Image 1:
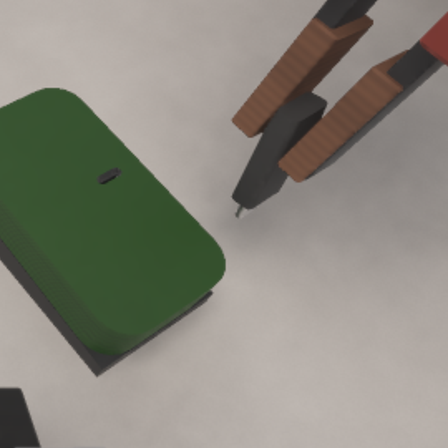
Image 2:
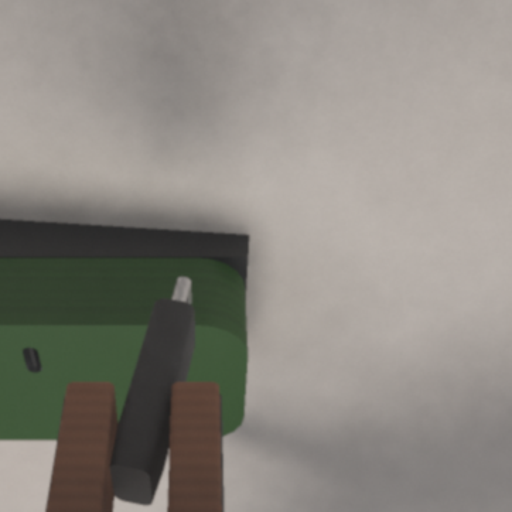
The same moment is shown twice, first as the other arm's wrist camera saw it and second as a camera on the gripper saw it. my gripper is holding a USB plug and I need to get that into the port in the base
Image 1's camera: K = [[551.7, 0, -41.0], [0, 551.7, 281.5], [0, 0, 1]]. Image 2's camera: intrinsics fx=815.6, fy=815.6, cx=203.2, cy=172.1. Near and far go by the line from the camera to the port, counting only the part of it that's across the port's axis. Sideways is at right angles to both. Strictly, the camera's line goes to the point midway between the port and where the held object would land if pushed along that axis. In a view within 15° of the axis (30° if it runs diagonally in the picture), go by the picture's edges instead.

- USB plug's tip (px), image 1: (245, 211)
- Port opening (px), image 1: (109, 175)
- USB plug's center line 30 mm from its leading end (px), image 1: (290, 128)
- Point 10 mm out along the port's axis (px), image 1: (120, 154)
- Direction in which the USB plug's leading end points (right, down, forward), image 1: [0.06, 0.57, 0.82]
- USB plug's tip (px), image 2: (184, 290)
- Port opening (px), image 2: (32, 360)
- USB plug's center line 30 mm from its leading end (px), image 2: (142, 445)
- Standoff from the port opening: 2.0 mm
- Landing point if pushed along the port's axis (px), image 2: (184, 281)
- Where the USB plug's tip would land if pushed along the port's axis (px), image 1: (242, 214)
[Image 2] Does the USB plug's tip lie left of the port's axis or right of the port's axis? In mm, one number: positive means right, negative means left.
27.2
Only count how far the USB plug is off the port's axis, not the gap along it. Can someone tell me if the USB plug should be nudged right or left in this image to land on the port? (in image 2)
It should be nudged left.
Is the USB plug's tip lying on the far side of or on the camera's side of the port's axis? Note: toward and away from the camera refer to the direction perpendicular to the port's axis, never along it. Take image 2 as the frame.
Camera's side
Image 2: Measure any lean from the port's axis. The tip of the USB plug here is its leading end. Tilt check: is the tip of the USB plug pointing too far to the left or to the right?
right
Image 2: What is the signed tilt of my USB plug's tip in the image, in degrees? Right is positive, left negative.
11°
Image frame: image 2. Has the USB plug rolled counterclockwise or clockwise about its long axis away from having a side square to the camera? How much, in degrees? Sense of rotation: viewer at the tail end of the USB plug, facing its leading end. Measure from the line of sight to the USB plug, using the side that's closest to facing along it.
Counterclockwise, 10°
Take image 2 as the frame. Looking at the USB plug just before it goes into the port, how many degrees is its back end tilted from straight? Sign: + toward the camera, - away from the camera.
-3°
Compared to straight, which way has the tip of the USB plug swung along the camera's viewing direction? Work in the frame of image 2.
Toward the camera
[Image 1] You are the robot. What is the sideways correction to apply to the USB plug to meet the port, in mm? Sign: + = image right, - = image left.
-37.6 mm
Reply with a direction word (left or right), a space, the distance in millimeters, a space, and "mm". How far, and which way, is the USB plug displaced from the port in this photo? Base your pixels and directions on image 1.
right 37.6 mm
